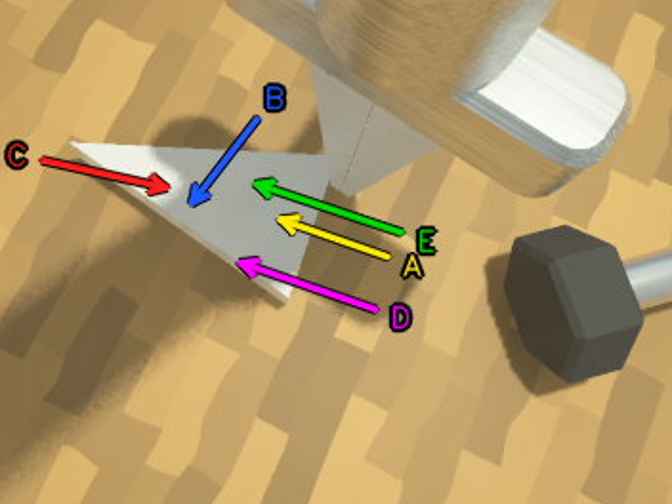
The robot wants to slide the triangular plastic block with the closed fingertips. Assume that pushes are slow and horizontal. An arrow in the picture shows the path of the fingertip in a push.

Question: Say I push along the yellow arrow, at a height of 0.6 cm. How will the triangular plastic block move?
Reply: It slides along with almost no turn.
